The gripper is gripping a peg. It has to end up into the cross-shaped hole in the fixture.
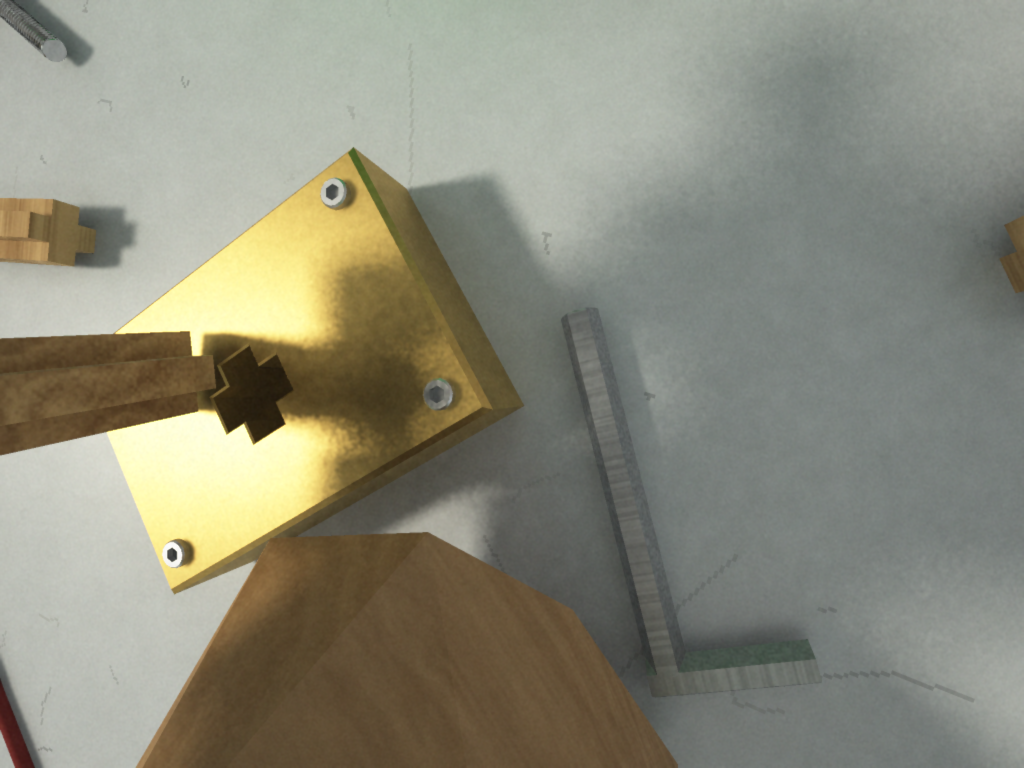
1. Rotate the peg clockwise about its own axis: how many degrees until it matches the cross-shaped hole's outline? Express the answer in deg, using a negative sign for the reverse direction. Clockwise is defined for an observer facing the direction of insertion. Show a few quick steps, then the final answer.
Across its tip, its midline runs from [176, 331] to [185, 411]
Matched to the cross-shaped hole, that would run from [161, 337] to [201, 406]
So it's rolled about 30° clockwise
=> -30
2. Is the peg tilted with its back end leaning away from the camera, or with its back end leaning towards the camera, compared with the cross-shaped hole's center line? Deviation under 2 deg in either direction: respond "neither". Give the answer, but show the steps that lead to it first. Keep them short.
Tip at [181, 371]
20 mm back along its center line: [43, 389]
If it were straight, that would be at [38, 366]
The difference has a component of 2.8 px towards the camera
At about 5.86 px/mm, that's 2.8 / 5.86 = 0.5 mm
Its back end leans asin(0.5 / 20) = 1° that way, so its tip points away from the camera
=> neither
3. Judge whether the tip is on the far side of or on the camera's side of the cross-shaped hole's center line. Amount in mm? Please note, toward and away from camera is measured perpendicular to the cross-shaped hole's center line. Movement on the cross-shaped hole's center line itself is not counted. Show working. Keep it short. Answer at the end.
Tip at [181, 371], cross-shaped hole at [250, 394]
Gap along the axis ≈ 2.9 mm
Pushed straight in, it lands at [196, 372]
Its miss has a component of 54.4 px away from the camera
Scale that way ≈ 5.04 px/mm
Offset = 54.4 / 5.04 = 10.8 mm
=> Far side, 10.8 mm
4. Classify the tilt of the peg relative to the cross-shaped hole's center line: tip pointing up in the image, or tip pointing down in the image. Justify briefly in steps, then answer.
Tip at [181, 371]
20 mm back along its center line: [43, 389]
If it were straight, that would be at [38, 366]
The difference has a component of 22.9 px down in the image
At about 8.15 px/mm, that's 22.9 / 8.15 = 2.8 mm
Its back end leans asin(2.8 / 20) = 8° that way, so its tip points up in the image
=> Up
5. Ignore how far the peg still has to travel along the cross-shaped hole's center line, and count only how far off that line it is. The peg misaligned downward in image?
No
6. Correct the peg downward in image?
Yes
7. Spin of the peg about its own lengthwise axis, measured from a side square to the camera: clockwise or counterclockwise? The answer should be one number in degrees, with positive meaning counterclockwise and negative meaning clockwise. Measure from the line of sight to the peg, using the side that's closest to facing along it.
-6
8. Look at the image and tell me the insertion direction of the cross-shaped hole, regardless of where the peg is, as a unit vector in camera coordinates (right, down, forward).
[0.27, 0.01, 0.96]
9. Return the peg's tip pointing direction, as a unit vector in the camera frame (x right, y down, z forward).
[0.25, -0.13, 0.96]
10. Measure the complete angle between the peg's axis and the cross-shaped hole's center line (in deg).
8 deg
